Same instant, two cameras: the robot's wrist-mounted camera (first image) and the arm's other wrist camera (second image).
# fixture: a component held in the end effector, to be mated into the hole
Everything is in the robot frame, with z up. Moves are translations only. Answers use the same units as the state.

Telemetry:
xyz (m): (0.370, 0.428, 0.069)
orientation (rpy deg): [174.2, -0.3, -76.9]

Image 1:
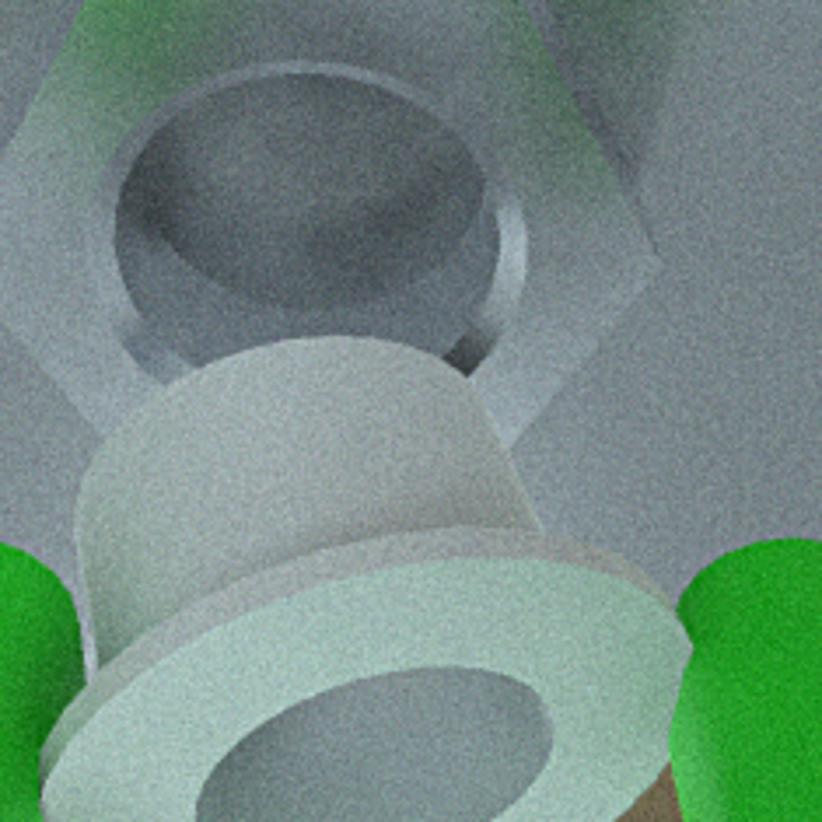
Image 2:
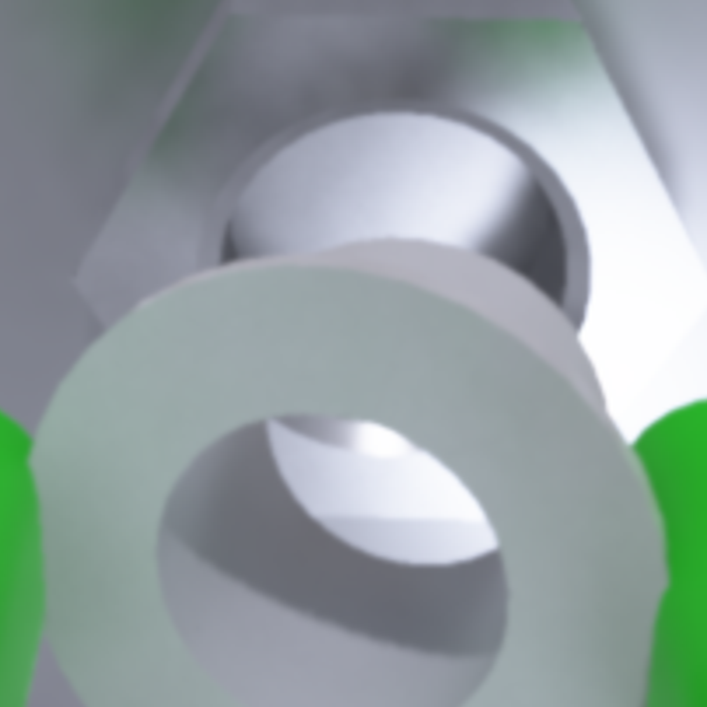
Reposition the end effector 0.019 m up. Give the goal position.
(0.370, 0.428, 0.088)
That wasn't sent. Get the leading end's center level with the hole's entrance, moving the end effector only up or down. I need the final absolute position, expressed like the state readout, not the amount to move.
(0.370, 0.428, 0.043)
